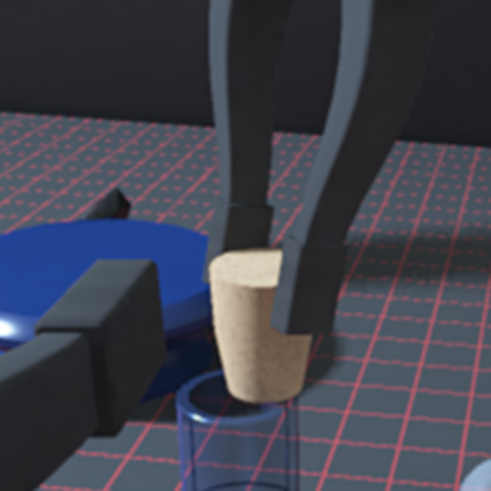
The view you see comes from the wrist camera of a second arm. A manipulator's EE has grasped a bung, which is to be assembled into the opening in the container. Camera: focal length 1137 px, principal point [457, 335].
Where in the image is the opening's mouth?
[238, 394]

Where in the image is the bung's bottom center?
[265, 385]

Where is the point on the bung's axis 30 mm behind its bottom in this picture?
[263, 273]

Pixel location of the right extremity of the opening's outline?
[287, 392]

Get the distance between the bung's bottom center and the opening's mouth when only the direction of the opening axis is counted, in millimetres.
1.4 mm

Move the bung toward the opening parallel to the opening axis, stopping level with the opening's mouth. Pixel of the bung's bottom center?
[265, 390]

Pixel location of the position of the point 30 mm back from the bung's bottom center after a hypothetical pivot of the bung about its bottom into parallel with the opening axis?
[263, 273]

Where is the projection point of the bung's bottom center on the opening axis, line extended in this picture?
[238, 389]
